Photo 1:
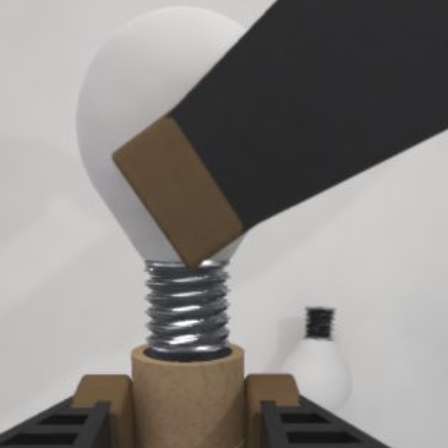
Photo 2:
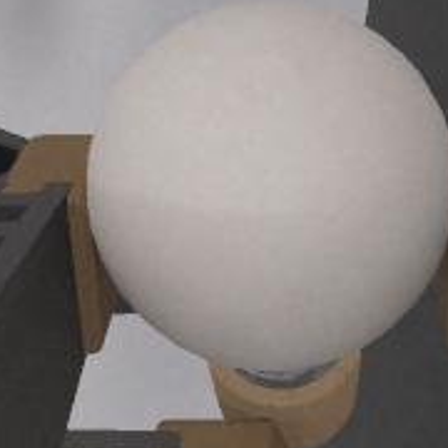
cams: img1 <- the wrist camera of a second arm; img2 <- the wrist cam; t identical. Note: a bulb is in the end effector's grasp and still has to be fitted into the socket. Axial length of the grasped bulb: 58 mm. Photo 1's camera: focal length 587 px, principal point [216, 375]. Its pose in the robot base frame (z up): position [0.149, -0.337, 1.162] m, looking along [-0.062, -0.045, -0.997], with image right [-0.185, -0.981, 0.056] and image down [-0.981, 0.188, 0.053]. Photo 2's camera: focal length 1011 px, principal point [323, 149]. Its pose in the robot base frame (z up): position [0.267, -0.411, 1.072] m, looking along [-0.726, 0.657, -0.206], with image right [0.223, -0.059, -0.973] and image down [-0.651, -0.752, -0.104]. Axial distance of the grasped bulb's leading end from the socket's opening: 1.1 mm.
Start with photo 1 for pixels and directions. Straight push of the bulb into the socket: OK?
Yes. It's lined up and straight, so slide it straight in.
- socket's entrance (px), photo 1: [188, 351]
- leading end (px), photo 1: [188, 345]
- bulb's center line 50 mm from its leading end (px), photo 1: [184, 65]
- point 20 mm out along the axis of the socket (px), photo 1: [186, 247]
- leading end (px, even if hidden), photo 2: [282, 324]
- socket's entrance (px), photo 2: [282, 327]
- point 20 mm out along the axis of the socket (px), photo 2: [278, 266]
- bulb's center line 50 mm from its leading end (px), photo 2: [269, 128]
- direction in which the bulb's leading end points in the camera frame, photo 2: [-0.01, 0.52, 0.85]
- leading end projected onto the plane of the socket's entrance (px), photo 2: [282, 327]
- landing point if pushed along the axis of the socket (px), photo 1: [188, 351]
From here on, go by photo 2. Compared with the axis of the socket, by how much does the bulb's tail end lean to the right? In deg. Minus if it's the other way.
0
